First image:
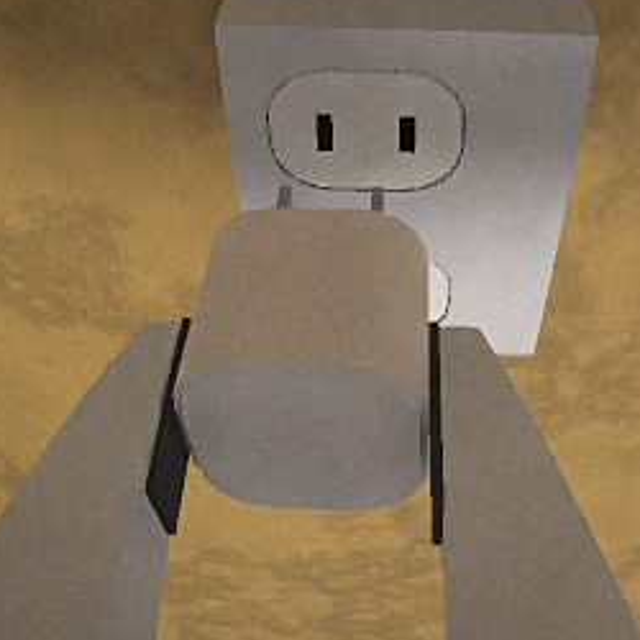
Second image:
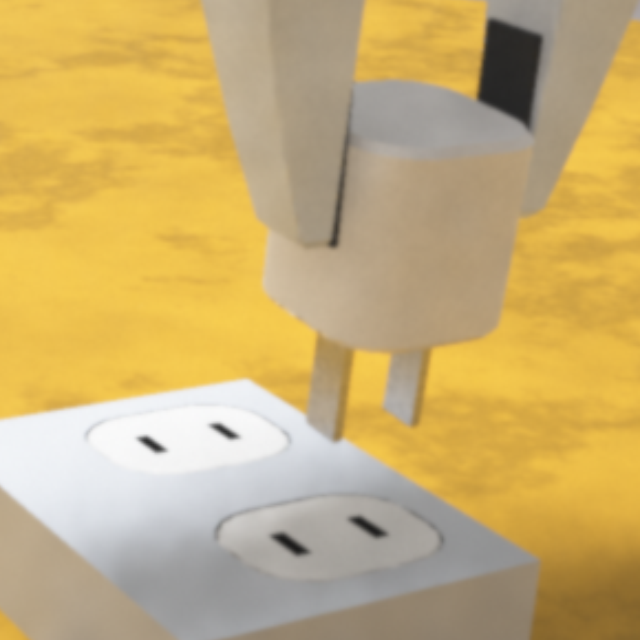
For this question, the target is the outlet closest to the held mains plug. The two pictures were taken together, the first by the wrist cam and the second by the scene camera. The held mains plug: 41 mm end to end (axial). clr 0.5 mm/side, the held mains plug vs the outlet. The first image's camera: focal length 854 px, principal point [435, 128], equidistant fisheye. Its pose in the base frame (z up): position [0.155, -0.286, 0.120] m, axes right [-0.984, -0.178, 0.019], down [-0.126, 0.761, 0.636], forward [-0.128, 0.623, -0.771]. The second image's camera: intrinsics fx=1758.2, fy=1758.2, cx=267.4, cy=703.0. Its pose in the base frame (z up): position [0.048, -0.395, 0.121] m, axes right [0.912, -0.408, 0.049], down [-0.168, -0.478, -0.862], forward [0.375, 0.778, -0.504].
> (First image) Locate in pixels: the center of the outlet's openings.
[366, 133]
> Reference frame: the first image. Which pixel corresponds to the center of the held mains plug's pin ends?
[333, 202]
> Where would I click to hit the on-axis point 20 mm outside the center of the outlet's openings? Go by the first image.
[359, 229]
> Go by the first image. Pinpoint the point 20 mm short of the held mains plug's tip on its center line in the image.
[320, 306]
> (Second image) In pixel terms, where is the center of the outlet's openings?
[329, 535]
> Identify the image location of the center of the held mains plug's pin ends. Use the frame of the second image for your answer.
[362, 426]
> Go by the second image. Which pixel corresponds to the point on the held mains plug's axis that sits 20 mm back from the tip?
[383, 282]
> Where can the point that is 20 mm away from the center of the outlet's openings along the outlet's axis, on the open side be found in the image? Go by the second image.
[339, 395]
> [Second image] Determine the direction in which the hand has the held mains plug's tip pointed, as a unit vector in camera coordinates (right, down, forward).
[-0.10, 0.82, 0.56]
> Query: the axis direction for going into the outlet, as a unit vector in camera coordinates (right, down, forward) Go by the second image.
[-0.05, 0.86, 0.50]
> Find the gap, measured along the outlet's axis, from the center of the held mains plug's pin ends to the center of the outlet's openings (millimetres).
15.1
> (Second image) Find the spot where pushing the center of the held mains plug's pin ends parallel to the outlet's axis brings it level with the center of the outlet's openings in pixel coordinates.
[353, 530]
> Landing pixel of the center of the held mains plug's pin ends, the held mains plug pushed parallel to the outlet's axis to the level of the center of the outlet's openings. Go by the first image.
[340, 132]
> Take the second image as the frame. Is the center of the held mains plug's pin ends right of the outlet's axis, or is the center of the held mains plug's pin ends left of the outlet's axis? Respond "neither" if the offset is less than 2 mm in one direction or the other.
Right
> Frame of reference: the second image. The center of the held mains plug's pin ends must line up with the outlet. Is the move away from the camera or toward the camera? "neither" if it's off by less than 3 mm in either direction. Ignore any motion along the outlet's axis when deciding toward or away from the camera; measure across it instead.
neither
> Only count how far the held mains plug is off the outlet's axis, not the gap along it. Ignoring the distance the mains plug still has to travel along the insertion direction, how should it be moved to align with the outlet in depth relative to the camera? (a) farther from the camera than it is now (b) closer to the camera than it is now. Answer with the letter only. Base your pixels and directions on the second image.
b
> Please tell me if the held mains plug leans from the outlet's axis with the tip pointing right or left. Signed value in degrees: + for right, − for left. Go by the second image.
-4
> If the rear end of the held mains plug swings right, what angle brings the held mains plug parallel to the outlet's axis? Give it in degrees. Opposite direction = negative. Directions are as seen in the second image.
-4
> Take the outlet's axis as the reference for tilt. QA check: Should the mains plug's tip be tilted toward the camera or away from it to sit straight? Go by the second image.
The tip should be tilted 4° toward the camera.
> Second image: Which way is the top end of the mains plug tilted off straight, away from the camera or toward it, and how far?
Toward the camera, 4 degrees
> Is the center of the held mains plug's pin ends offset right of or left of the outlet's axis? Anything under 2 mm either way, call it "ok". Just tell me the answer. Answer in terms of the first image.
Left
